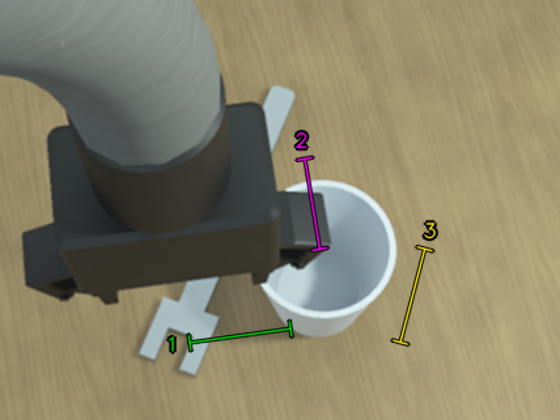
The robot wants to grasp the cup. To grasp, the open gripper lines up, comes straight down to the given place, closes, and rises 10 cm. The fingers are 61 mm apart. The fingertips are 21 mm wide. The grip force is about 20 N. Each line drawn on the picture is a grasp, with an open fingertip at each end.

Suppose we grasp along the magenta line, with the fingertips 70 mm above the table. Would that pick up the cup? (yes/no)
yes
